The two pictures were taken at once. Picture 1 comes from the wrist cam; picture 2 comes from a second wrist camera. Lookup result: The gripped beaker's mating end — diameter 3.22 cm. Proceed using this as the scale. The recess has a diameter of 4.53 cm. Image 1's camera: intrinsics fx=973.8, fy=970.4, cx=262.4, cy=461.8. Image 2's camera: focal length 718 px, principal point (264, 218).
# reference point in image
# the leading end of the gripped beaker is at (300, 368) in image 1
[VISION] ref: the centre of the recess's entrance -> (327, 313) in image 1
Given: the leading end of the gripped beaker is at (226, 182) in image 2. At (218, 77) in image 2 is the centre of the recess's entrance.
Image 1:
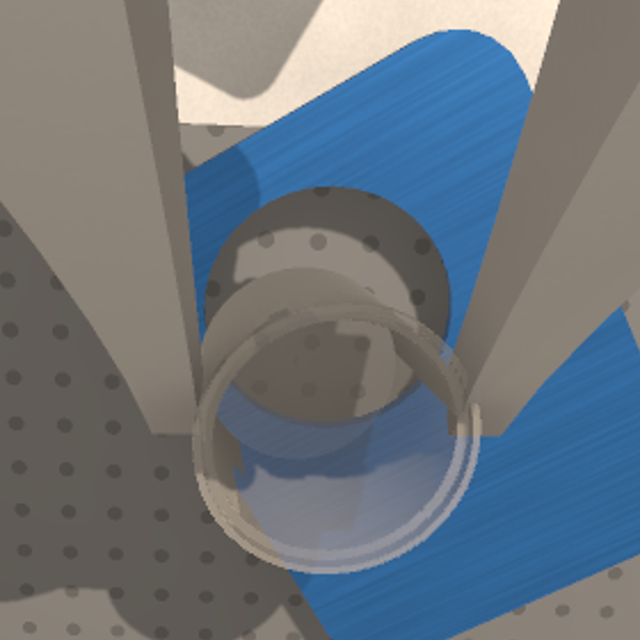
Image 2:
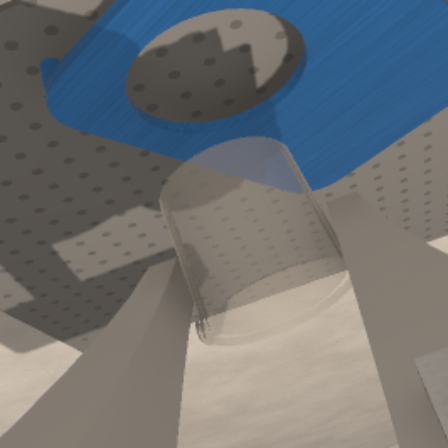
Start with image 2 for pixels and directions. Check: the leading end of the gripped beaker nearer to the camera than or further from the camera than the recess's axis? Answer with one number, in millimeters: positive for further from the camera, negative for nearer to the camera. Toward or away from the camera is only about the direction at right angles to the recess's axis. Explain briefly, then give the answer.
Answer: Image 2: leading end at (226, 182), recess at (218, 77)
Image 1: leading end at (300, 368), recess at (327, 313)
Let g be the gap along the axis, d the offset away from image 2's camera, and s the offset to the right in image 2
s ≈ -5.4 mm
In image 2 it looks 23.2 mm out along the axis: 0.79 g + 0.61 d + 0.01 s = 23.2
In image 1 it looks 7.6 mm out along the axis: 0.26 g + 0.9 d + 0.35 s = 7.6
Solving: g = 27.4 mm, d = 2.6 mm
Answer: 2.6
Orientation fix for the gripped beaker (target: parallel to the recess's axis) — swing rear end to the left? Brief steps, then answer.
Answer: Leading end at (226, 182)
30 mm back along its center line: (277, 294)
If it were straight, that would be at (261, 300)
The difference has a component of 17.1 px to the right
At about 4.74 px/mm, that's 17.1 / 4.74 = 3.6 mm
Its rear end leans asin(3.6 / 30) = 7° that way, so its leading end points to the left
Answer: Yes
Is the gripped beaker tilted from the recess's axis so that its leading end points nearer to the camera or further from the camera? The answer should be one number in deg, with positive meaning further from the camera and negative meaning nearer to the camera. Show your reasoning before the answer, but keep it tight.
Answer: Leading end at (226, 182)
30 mm back along its center line: (277, 294)
If it were straight, that would be at (261, 300)
The difference has a component of 1.0 px nearer to the camera
At about 1.6 px/mm, that's 1.0 / 1.6 = 0.6 mm
Its rear end leans asin(0.6 / 30) = 1° that way, so its leading end points further from the camera
Answer: 1
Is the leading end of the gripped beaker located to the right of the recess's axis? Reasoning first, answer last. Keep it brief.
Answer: Leading end at (226, 182), recess at (218, 77)
Gap along the axis ≈ 27.4 mm
Pushed straight in, it lands at (199, 89)
Its miss has a component of 22.2 px to the left
Scale that way ≈ 4.09 px/mm
Offset = 22.2 / 4.09 = 5.4 mm
Answer: No
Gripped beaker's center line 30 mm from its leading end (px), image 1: (335, 439)
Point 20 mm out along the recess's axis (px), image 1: (334, 344)
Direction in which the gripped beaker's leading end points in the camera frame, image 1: [-0.12, -0.39, 0.91]
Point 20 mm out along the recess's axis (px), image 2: (239, 144)
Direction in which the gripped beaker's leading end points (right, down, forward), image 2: [-0.38, -0.81, 0.45]
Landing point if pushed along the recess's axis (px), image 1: (296, 322)
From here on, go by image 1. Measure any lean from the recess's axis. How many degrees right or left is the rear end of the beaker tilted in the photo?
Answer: 7° right.
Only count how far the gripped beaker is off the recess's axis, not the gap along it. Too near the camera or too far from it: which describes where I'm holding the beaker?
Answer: Too far from it.
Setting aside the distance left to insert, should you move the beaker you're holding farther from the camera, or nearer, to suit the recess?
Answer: Nearer
